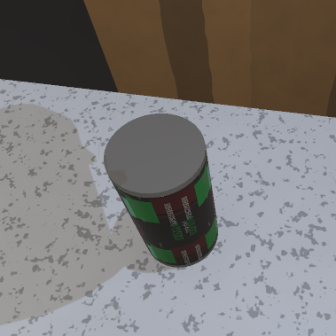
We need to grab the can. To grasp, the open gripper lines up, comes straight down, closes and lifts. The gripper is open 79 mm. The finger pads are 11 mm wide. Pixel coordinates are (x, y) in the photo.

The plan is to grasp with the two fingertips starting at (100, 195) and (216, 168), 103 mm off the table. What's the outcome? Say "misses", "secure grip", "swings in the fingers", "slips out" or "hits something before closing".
secure grip
